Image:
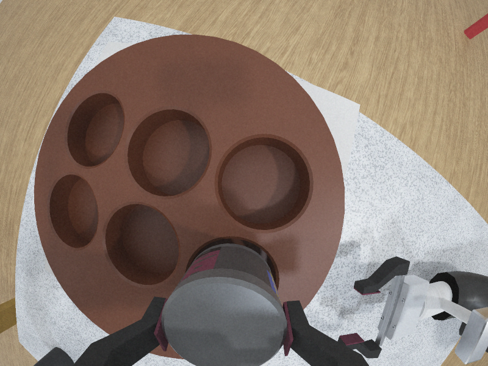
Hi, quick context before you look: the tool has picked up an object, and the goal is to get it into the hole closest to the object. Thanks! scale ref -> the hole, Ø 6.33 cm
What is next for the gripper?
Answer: It's lined up and straight, so slide it straight in.
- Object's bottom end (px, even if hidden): (230,282)
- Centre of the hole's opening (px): (231,281)
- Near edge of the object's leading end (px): (235,246)
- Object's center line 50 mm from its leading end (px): (224,322)
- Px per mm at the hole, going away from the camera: 1.3
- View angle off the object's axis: 25.0 degrees
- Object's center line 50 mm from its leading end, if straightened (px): (224,322)
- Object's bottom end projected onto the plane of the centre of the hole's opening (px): (230,281)
